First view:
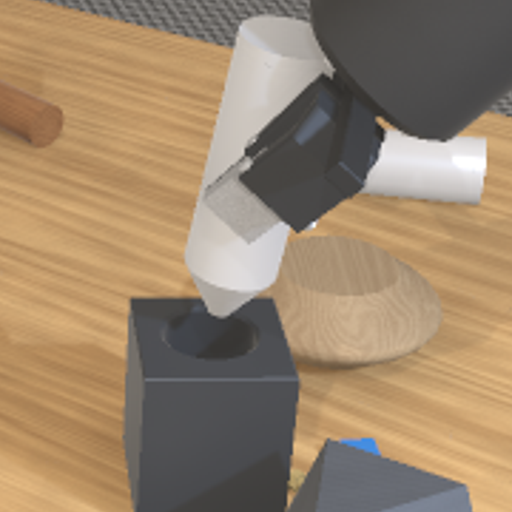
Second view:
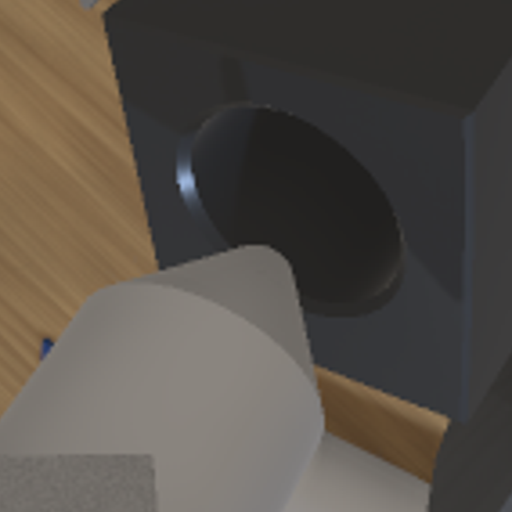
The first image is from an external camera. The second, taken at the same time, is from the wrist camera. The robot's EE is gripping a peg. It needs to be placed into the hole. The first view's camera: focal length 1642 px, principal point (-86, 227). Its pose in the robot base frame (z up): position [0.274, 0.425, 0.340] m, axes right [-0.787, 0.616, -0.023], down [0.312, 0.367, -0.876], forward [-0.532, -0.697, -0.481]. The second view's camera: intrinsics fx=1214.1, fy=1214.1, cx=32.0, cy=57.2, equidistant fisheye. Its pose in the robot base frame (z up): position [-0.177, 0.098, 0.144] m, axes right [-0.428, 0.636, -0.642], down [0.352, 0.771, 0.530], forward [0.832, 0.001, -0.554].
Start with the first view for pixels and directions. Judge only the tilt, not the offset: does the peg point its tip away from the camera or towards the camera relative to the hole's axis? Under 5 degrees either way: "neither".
neither
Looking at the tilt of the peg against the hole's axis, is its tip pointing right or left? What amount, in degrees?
left, 8 degrees
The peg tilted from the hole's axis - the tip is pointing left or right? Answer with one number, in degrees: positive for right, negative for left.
-8
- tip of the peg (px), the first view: (218, 311)
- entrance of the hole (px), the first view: (209, 332)
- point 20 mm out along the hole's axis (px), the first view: (214, 277)
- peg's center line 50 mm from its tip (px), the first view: (254, 174)
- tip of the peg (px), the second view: (265, 265)
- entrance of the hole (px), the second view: (286, 215)
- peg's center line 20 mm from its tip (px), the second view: (185, 399)
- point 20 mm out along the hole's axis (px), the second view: (189, 327)
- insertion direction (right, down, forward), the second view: [0.64, -0.53, 0.55]
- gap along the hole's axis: 8 mm
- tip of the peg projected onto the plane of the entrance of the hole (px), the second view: (302, 222)
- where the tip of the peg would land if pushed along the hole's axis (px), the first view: (216, 332)
